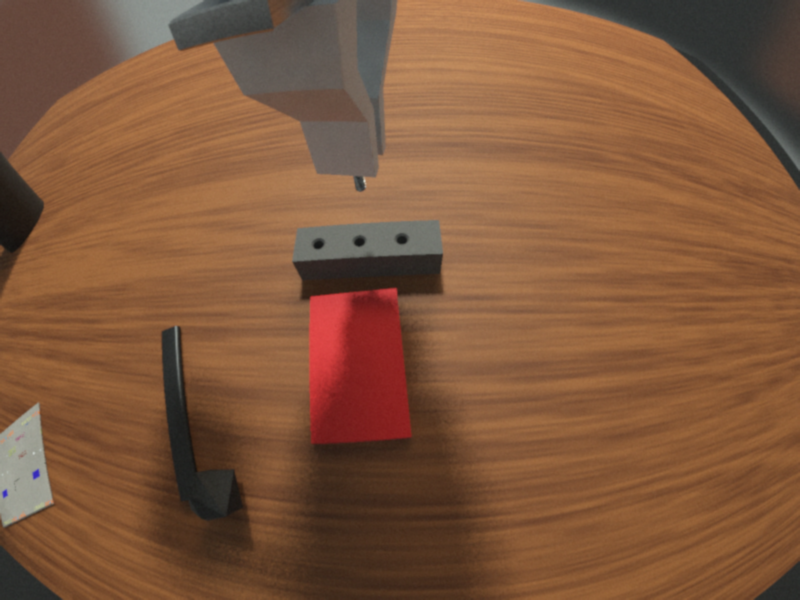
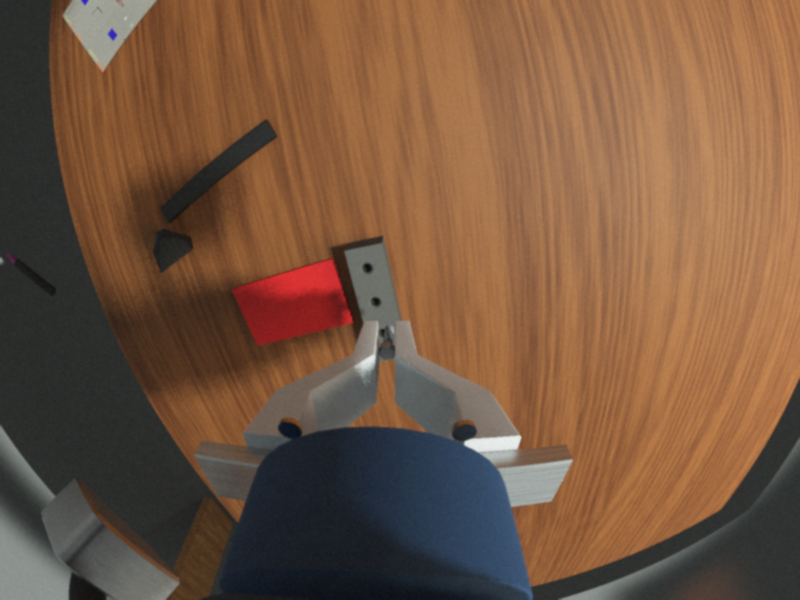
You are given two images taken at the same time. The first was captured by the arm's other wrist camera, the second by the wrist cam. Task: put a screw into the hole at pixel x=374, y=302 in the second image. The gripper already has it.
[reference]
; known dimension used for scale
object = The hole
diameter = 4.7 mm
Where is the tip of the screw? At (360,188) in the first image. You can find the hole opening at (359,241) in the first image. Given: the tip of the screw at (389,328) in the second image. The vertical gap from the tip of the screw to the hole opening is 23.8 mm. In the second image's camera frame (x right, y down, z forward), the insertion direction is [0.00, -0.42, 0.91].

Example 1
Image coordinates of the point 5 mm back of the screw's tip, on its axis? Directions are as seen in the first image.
(359,179)
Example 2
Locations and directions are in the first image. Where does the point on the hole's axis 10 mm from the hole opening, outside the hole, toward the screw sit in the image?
(356,226)
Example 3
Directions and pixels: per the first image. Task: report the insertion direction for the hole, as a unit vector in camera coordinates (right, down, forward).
[0.04, 0.43, 0.90]
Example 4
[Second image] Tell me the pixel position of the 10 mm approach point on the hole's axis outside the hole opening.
(373,311)
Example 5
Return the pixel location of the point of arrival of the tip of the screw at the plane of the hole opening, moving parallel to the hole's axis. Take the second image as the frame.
(390,305)
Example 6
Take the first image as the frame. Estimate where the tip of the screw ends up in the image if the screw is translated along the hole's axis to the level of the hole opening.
(367,227)
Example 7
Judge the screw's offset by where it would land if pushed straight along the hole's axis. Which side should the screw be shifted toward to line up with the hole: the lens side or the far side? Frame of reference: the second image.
the lens side
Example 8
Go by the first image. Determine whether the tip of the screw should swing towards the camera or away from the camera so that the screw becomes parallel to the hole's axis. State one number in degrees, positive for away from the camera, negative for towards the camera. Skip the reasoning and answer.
-1.5
